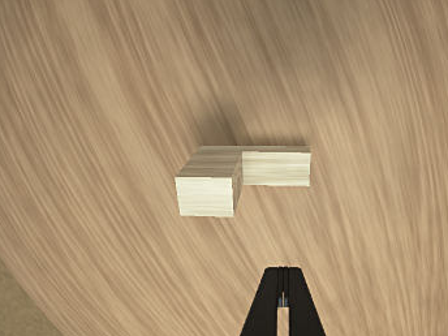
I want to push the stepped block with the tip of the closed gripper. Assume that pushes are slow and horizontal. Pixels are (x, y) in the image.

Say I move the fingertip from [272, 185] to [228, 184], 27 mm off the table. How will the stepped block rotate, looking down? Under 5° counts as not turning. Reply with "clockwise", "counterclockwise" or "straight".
clockwise
